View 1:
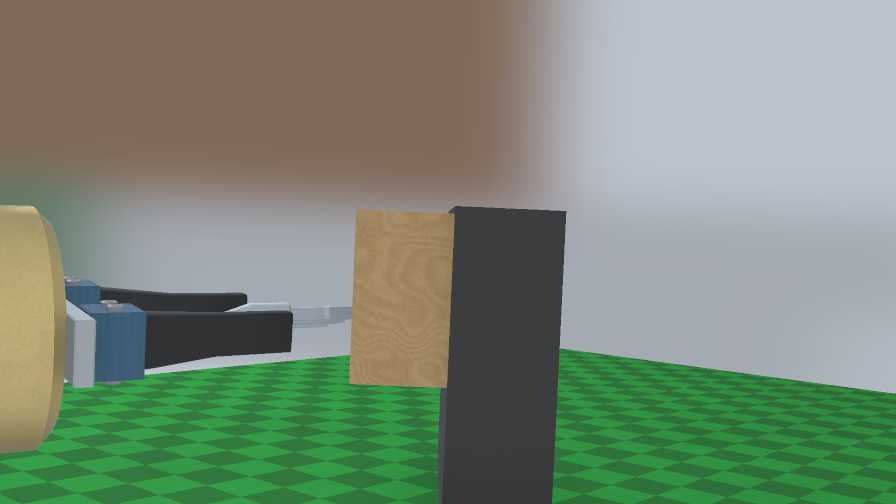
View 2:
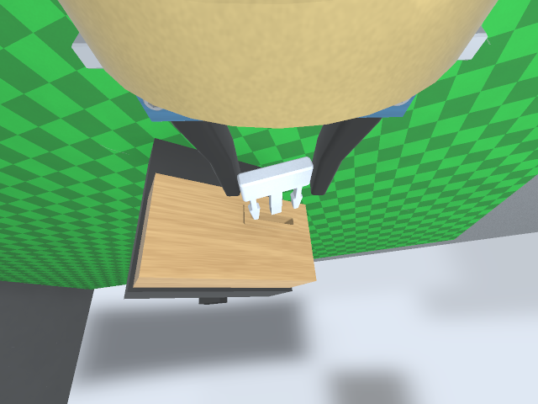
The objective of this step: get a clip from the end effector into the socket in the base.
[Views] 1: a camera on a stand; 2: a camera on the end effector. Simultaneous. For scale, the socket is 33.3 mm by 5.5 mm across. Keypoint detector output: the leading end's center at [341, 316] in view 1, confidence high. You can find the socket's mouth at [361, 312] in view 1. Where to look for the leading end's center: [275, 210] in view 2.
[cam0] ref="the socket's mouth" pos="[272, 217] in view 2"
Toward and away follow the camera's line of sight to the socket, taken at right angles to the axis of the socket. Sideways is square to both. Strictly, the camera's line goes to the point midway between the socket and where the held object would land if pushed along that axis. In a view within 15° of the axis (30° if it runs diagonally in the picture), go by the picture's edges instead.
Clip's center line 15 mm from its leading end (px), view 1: [305, 317]
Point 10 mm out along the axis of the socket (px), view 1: [336, 311]
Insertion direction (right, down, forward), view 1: [1.00, 0.04, 0.02]
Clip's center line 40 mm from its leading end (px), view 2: [275, 176]
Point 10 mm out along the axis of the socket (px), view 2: [281, 212]
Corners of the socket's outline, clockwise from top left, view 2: [250, 210], [292, 217], [293, 225], [250, 218]
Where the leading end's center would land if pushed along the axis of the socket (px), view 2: [269, 215]
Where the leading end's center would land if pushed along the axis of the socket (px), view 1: [361, 317]

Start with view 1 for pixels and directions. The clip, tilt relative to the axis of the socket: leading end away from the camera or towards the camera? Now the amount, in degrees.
Away, 32°

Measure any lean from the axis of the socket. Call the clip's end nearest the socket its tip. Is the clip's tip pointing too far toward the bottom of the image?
No

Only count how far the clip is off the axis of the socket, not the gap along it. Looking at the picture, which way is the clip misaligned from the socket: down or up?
Down

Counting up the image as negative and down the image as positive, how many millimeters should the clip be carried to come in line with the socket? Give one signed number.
-1.9 mm

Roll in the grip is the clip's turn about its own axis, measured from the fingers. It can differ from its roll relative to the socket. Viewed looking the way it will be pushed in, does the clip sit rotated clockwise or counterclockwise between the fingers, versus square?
counterclockwise

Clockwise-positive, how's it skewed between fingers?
-16°

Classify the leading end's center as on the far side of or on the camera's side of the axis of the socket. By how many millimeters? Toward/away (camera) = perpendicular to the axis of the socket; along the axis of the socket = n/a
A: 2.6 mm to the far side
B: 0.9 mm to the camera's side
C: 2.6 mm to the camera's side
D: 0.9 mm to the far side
C

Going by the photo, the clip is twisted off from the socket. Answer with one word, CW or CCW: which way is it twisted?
CCW
